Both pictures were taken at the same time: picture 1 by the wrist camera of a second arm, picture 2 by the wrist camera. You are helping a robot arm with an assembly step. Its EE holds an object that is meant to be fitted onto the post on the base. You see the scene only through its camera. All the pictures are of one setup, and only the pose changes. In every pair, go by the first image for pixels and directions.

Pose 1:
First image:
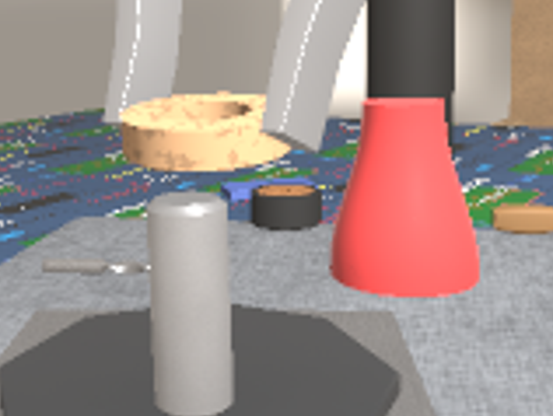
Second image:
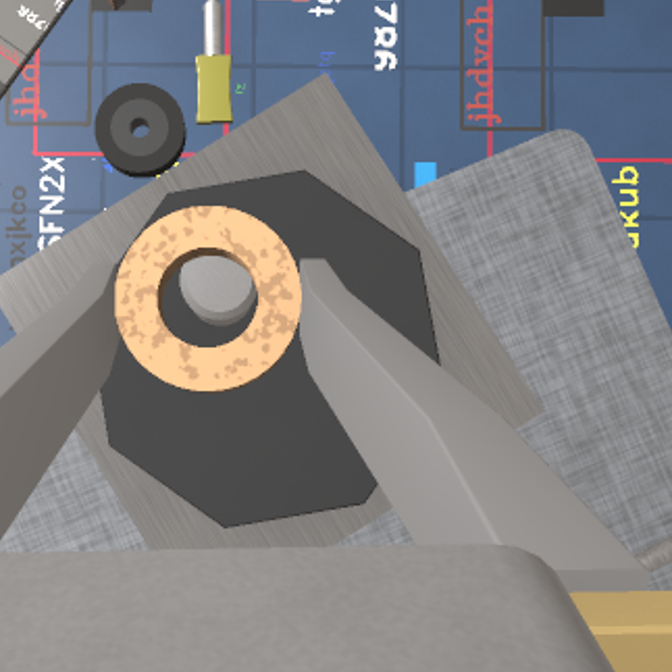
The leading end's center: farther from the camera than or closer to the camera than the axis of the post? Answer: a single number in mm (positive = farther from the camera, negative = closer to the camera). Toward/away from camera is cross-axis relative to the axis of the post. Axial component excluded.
4.1
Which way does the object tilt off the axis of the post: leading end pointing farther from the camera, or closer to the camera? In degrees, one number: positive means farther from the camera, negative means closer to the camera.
6
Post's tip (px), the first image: (186, 198)
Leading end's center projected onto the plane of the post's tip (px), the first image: (208, 194)

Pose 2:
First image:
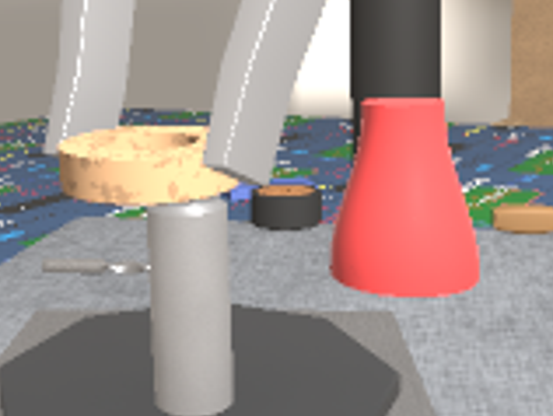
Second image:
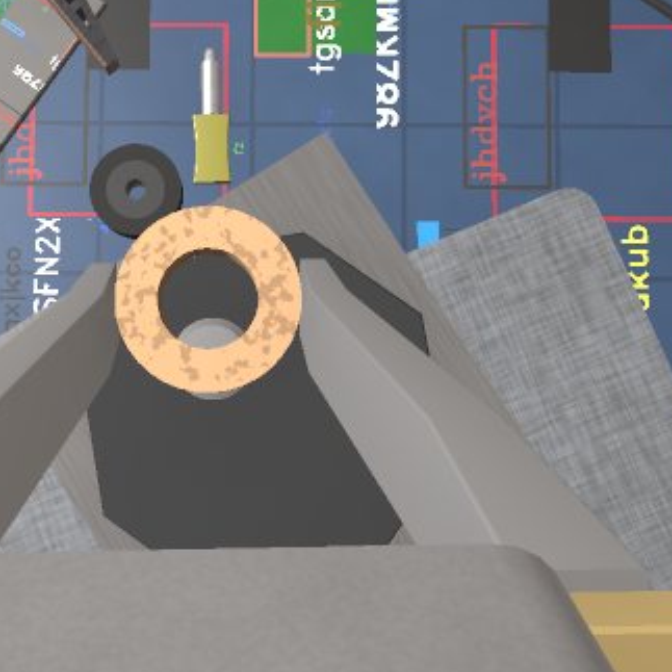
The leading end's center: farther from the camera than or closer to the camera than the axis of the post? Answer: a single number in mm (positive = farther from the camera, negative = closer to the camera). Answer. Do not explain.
-10.8
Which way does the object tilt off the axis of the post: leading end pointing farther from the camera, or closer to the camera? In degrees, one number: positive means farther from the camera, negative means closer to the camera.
2
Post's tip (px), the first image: (186, 198)
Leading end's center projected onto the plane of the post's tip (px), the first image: (152, 209)

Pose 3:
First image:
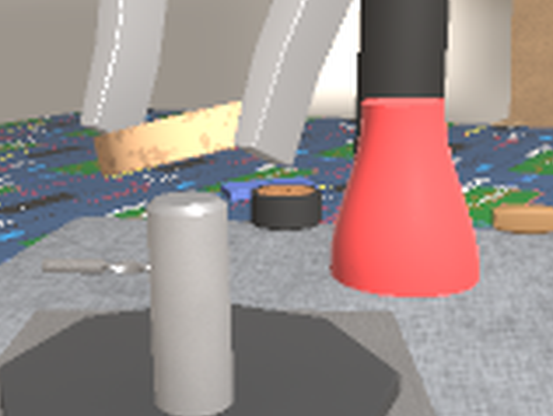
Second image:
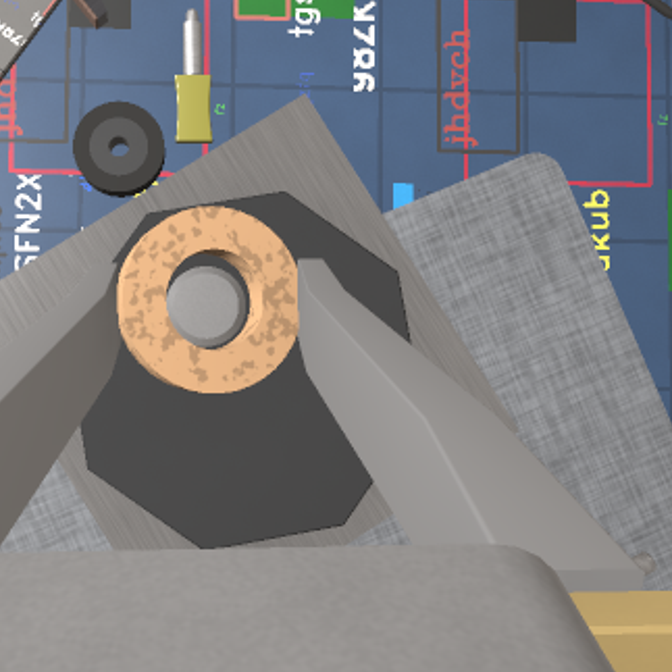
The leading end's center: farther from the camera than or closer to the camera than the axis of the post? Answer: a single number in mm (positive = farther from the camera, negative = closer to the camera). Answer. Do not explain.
-0.7
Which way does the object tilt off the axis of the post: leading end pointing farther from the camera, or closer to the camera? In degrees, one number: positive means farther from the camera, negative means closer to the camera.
-8
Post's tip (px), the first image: (186, 198)
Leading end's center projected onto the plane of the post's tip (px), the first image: (187, 198)

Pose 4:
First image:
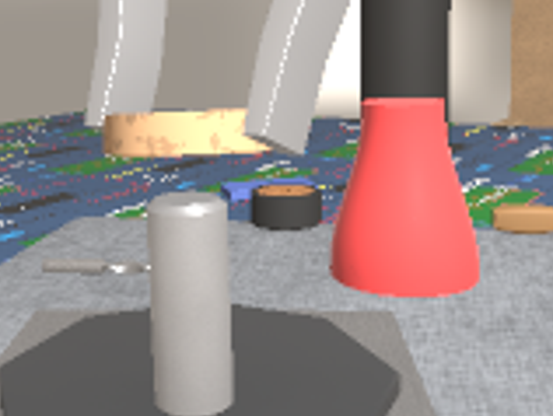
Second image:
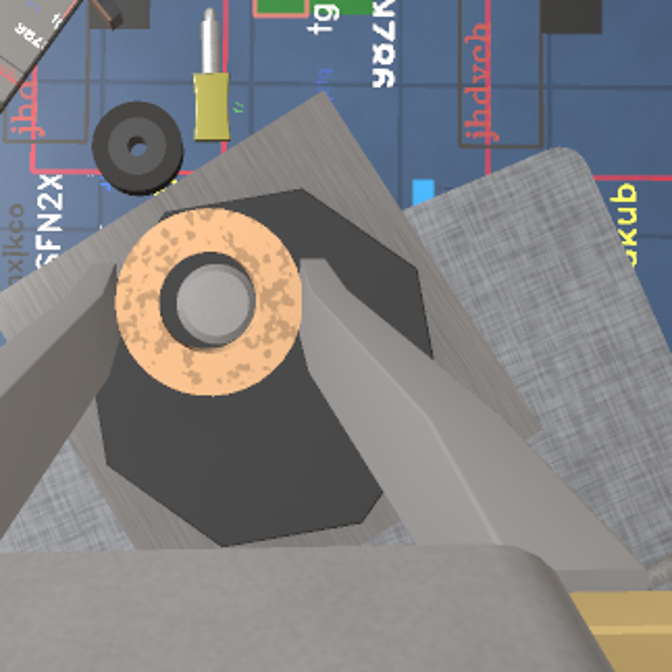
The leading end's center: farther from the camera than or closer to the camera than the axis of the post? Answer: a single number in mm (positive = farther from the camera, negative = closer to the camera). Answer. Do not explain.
-1.2
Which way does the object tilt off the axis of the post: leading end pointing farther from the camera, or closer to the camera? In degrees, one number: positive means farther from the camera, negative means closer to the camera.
-7
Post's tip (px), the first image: (186, 198)
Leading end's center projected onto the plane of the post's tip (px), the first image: (192, 199)

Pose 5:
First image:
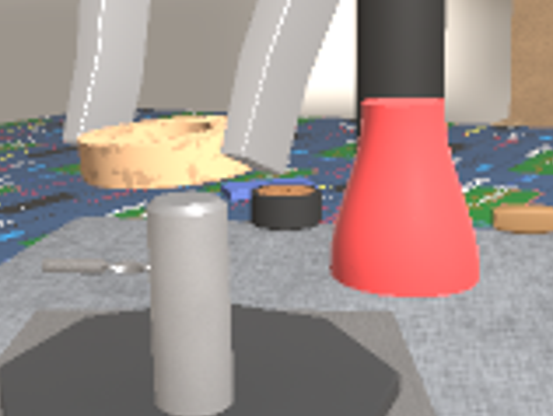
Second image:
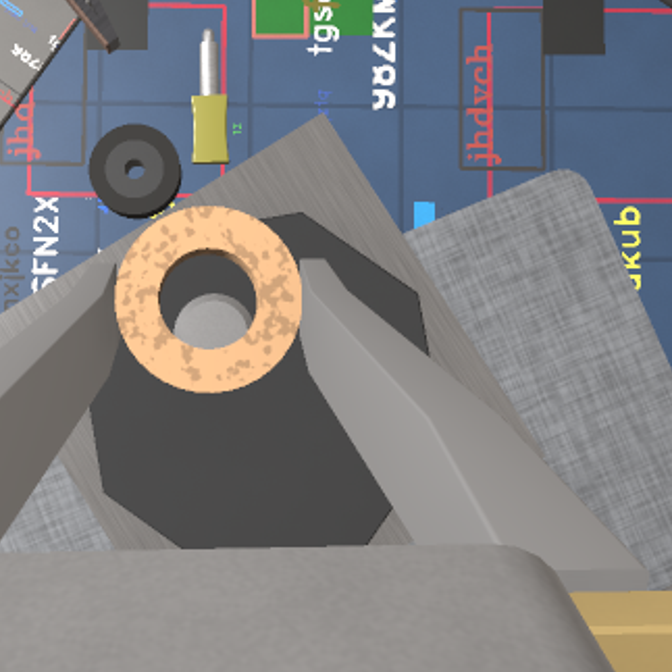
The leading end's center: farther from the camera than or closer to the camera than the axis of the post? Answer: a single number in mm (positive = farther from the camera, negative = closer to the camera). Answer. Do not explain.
-6.6
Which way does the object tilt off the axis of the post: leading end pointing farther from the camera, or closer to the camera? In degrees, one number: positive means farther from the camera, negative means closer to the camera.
0
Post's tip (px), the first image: (186, 198)
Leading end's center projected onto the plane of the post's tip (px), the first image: (171, 204)

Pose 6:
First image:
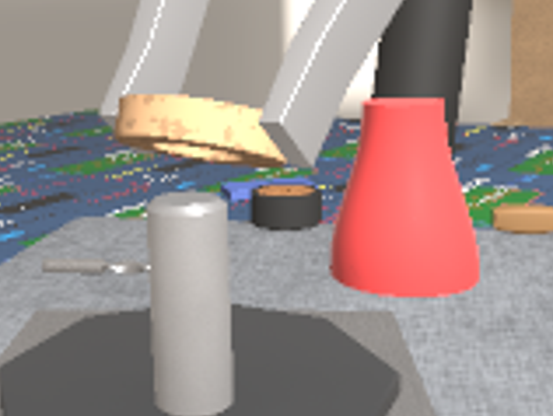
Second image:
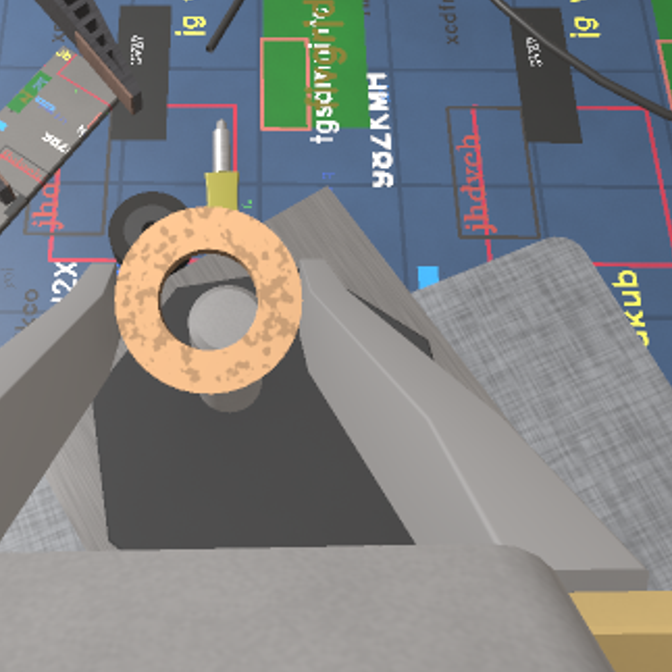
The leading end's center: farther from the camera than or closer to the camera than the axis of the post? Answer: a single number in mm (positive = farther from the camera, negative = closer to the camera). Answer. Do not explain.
-2.8
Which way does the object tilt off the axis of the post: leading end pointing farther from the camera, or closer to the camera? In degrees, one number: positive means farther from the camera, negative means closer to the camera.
-15
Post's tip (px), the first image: (186, 198)
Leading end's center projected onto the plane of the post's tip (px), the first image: (200, 200)
